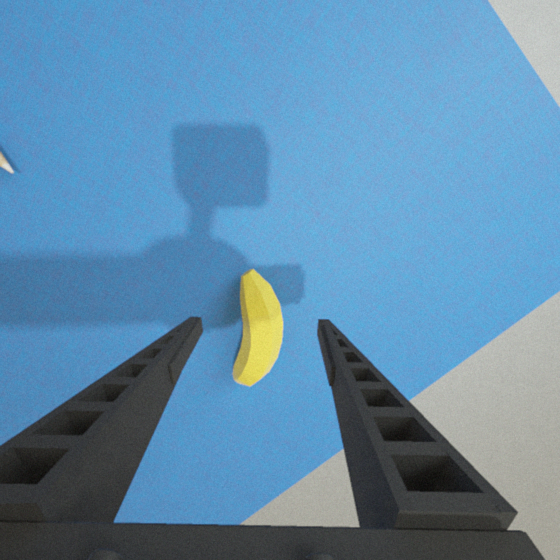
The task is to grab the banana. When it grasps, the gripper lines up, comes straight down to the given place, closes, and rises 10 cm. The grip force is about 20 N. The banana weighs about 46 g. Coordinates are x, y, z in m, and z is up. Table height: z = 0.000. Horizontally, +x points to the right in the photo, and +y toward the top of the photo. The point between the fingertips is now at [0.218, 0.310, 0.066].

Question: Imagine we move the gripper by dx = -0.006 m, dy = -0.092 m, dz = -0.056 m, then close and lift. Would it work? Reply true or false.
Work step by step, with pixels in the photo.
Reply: Open fingertips: [228, 381] and [295, 382]
Their height above the table: 0.010 m
Way in: clear.
The fingers overlap it by 0.008 m from their tips.
They meet a corner or a slope.
That's too steep for friction to hold.
Answer: false

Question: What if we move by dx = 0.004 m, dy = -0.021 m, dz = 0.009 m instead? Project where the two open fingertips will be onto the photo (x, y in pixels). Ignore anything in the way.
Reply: [210, 369] and [325, 371]

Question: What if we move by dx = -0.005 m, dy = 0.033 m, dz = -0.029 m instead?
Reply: [202, 248] and [304, 250]

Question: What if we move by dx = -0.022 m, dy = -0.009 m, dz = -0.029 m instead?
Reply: [184, 312] and [276, 313]

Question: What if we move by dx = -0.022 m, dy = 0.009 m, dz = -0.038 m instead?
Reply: [185, 281] and [276, 282]
